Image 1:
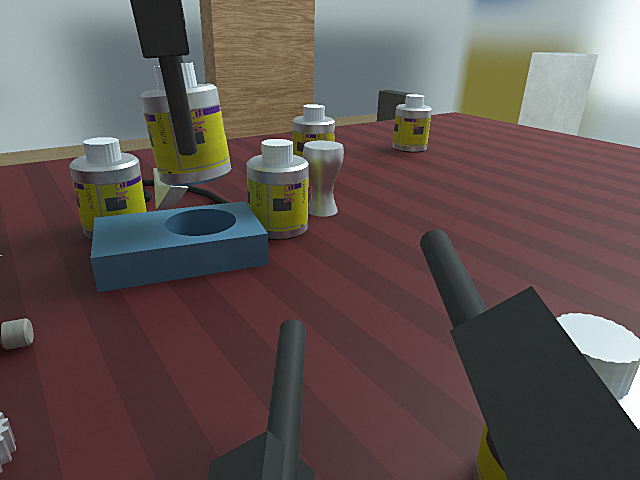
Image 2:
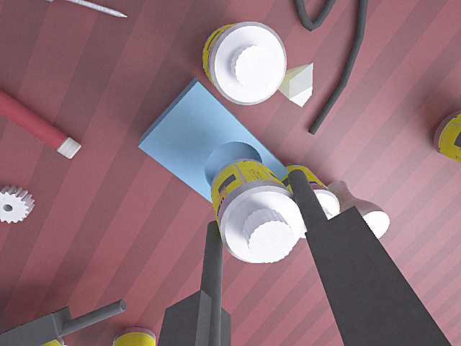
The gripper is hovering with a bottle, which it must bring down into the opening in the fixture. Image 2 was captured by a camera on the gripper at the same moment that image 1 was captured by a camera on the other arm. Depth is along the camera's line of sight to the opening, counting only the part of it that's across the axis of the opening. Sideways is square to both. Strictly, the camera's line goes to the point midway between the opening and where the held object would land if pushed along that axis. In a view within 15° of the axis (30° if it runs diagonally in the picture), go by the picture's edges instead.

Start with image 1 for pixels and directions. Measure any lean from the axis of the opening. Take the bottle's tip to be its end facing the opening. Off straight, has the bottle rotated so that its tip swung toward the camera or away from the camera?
Toward the camera
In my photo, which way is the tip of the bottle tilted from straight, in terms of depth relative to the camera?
Toward the camera
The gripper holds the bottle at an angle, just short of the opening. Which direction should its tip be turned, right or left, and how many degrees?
Left, 6.3 degrees
